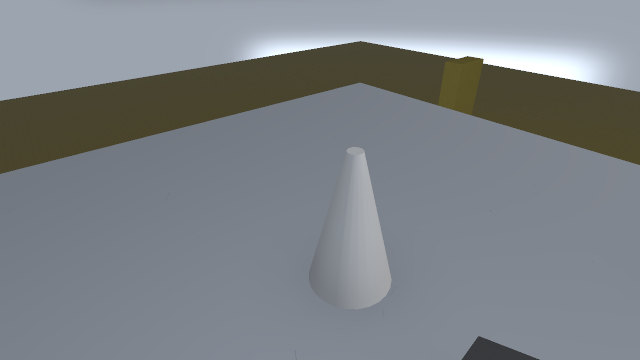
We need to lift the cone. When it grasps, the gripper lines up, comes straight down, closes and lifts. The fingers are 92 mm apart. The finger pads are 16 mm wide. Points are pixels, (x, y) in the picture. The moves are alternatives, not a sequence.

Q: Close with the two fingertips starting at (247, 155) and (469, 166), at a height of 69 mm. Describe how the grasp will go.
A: It's held firmly, and lifts cleanly.

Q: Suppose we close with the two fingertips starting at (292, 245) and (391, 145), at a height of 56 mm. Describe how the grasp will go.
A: It's held firmly, and lifts cleanly.

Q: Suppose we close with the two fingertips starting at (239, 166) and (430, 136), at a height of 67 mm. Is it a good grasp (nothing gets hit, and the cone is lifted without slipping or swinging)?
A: No.

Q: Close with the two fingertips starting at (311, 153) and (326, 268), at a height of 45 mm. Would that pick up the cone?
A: No.

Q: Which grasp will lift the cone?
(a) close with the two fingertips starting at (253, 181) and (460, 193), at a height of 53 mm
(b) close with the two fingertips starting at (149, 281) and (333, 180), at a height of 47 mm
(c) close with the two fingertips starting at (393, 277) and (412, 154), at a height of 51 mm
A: (a)

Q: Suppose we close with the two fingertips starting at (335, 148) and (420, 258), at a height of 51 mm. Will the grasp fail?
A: No

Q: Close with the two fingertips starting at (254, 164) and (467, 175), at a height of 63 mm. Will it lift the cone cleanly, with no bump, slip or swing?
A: Yes

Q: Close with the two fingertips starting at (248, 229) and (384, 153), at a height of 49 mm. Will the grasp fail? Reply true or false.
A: true

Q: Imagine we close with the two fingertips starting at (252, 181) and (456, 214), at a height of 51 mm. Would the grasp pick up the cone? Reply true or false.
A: true
